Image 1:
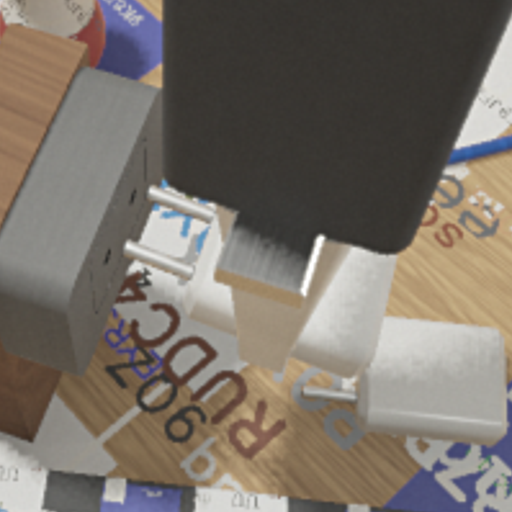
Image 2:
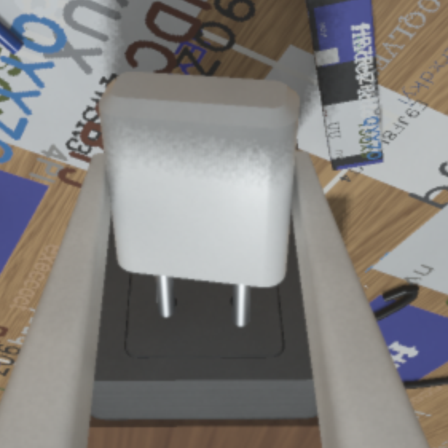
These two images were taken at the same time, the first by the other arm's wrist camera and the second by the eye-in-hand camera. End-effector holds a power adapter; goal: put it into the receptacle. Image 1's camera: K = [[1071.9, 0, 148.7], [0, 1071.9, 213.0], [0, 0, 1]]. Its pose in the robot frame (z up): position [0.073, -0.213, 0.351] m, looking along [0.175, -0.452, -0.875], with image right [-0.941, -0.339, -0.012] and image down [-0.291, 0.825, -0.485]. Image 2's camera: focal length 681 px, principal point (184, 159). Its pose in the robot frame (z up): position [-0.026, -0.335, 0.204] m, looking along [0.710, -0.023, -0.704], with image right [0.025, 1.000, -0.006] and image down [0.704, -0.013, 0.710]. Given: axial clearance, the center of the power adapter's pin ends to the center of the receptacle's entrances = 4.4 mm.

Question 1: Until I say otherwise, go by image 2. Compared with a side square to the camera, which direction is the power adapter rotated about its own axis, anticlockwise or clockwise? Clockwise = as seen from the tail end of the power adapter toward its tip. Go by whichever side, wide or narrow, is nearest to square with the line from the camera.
clockwise
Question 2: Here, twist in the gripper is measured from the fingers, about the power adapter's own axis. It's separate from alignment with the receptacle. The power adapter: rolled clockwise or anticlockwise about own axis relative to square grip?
clockwise
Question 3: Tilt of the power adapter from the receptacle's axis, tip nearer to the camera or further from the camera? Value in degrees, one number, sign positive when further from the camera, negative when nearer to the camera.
-8.9
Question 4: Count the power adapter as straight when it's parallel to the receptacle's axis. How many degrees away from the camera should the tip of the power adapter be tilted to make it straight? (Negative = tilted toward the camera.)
8.9°
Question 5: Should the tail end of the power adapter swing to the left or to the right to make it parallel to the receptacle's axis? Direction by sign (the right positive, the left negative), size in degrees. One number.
+0.4
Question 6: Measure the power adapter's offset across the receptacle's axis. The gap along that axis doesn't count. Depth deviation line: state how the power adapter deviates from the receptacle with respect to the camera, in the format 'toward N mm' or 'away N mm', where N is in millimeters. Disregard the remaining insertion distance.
toward 7.0 mm
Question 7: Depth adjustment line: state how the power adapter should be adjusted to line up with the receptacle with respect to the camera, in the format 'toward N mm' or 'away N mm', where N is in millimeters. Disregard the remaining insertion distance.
away 7.0 mm
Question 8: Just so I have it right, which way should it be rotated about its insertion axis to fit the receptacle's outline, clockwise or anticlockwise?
Anticlockwise
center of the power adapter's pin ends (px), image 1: (135, 218)
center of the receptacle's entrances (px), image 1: (120, 227)
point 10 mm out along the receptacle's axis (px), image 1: (156, 238)
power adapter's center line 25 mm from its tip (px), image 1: (226, 253)
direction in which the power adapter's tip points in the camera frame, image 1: [-0.93, -0.36, 0.03]
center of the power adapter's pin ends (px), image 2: (203, 316)
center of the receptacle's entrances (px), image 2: (203, 301)
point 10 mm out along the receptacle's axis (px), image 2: (203, 280)
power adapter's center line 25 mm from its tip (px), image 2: (201, 243)
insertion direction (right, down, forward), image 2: [0.03, 0.70, 0.71]
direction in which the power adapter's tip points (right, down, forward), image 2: [0.03, 0.80, 0.59]
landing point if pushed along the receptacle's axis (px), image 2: (203, 325)
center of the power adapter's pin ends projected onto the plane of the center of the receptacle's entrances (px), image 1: (119, 213)
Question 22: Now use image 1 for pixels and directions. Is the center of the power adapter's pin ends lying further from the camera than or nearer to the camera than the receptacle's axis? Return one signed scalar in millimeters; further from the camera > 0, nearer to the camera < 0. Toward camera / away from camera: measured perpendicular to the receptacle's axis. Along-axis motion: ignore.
-6.2
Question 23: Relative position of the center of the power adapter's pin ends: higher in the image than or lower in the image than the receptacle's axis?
higher
